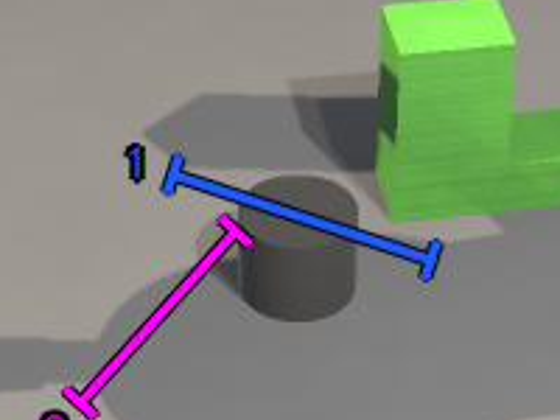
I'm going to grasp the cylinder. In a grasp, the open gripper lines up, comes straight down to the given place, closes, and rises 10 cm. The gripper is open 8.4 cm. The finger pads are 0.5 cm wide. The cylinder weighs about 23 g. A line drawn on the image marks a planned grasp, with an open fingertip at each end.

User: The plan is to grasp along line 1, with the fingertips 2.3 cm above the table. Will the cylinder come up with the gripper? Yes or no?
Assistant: Yes
